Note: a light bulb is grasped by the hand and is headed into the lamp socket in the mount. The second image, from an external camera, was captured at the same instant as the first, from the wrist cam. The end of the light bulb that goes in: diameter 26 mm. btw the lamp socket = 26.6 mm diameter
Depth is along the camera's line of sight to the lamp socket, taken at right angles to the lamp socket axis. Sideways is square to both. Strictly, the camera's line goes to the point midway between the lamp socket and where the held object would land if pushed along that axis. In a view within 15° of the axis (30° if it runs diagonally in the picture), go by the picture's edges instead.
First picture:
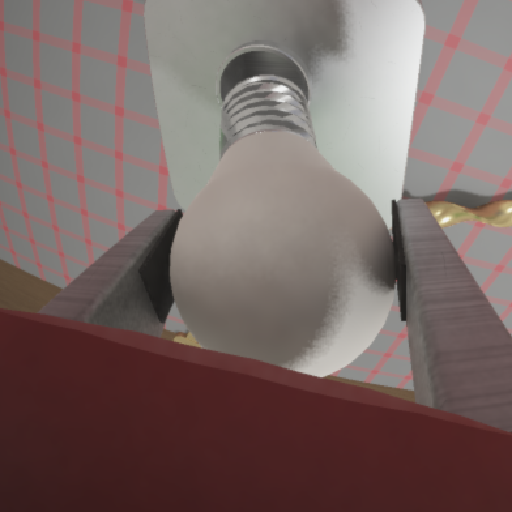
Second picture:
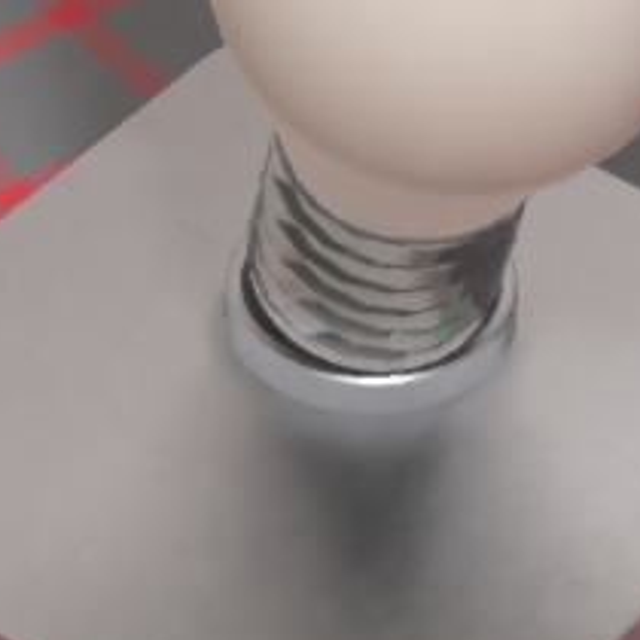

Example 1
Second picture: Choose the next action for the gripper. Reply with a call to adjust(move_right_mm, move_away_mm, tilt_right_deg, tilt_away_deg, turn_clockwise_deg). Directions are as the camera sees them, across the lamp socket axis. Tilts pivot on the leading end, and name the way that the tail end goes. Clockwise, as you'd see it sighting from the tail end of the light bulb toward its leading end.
adjust(0.0, 3.8, -8, 17, 0)
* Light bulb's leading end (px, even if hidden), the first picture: [264, 110]
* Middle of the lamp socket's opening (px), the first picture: [261, 92]
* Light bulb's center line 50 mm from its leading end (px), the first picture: [280, 251]
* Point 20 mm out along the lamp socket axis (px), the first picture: [242, 125]
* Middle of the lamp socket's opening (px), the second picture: [371, 280]
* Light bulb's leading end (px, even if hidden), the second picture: [371, 266]
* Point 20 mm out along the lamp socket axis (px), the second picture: [374, 125]
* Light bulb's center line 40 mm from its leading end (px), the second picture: [436, 35]
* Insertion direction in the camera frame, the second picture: [0.01, 0.66, 0.75]
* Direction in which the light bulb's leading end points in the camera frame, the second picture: [-0.12, 0.41, 0.90]
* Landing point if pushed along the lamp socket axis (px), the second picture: [370, 305]
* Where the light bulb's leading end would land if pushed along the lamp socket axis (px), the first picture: [269, 102]
